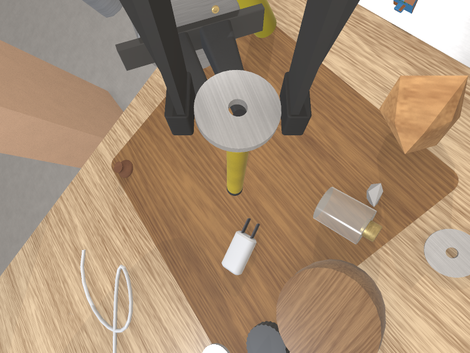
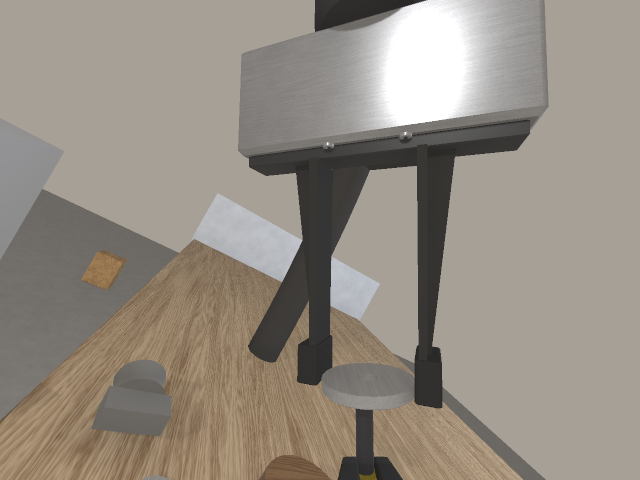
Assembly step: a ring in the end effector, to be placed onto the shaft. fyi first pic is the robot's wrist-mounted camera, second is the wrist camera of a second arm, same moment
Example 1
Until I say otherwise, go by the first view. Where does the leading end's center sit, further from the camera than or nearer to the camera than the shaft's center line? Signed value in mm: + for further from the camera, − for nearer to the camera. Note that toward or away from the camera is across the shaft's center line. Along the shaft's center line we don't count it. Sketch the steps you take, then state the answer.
The first view: leading end at (237, 112), shaft at (240, 116)
The second view: leading end at (367, 388), shaft at (364, 396)
Let g be the gap along the axis, d the offset away from the first view's camera, and s the offset to the right in the first view
s ≈ -1.6 mm
In the first view it looks 1.5 mm out along the axis: 0.48 g + 0.88 d + 0.01 s = 1.5
In the second view it looks 3.1 mm out along the axis: 0.92 g - 0.38 d + 0.11 s = 3.1
Solving: g = 3.5 mm, d = -0.2 mm
=> -0.2
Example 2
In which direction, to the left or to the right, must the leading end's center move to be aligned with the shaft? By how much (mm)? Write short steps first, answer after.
Leading end at (237, 112), shaft at (240, 116)
Gap along the axis ≈ 3.5 mm
Pushed straight on, it lands at (237, 116)
Its miss has a component of 3.4 px to the left
Scale that way ≈ 2.07 px/mm
Offset = 3.4 / 2.07 = 1.6 mm
=> 1.6 mm right
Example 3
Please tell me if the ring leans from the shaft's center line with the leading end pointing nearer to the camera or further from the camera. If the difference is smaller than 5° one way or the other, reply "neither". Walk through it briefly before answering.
If it were straight, the ring would be seen about 29° from end-on
It's seen about 28° from end-on
Its back end leans 29 - 28 = 1° nearer to the camera, so its leading end points further from the camera
=> neither
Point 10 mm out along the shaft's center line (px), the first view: (241, 105)
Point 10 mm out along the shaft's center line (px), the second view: (363, 372)
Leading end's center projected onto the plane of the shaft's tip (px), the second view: (367, 397)
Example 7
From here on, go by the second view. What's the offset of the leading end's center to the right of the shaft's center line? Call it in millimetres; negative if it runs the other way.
1.6
